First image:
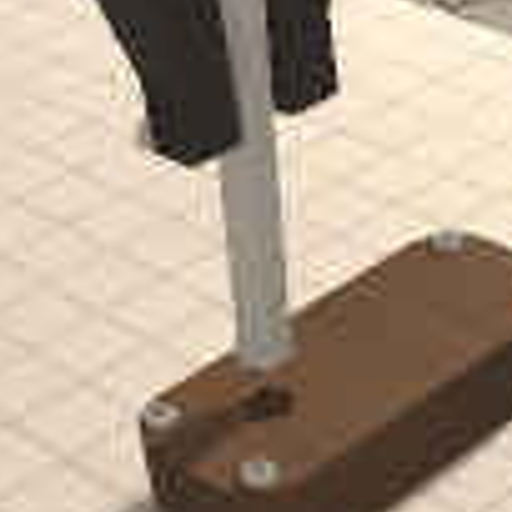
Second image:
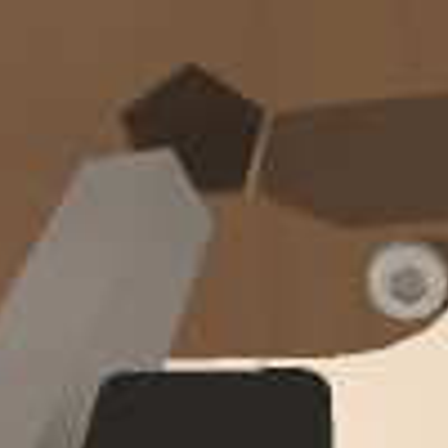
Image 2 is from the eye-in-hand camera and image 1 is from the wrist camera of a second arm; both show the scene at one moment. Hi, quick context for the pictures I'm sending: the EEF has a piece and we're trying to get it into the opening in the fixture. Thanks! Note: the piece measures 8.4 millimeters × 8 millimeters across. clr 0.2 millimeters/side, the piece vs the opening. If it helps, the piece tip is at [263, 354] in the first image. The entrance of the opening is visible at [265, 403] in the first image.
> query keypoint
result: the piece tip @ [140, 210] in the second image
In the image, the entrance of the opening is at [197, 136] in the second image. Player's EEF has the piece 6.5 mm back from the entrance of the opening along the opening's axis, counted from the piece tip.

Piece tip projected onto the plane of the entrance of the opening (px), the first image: [268, 389]
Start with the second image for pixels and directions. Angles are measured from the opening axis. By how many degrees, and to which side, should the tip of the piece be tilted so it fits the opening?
2° to the left
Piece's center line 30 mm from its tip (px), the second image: [52, 402]
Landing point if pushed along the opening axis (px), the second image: [152, 173]
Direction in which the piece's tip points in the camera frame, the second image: [0.02, -0.27, 0.96]
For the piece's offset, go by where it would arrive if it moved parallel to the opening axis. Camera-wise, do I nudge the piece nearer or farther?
nearer
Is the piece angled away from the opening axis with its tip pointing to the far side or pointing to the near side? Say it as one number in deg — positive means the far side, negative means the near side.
2
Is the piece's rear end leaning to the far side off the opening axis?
No
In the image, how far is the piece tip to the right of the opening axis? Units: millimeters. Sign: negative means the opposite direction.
-1.9
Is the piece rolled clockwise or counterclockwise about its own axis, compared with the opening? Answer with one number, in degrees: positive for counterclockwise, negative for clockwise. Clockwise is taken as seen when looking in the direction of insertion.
-28
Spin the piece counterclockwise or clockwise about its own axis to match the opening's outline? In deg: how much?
Counterclockwise, 28°
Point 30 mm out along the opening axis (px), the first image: [240, 234]
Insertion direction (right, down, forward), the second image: [0.01, -0.32, 0.95]
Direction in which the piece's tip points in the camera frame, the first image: [0.00, 0.75, 0.66]
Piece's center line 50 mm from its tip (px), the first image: [235, 51]
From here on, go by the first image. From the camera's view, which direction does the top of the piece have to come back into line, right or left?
Left
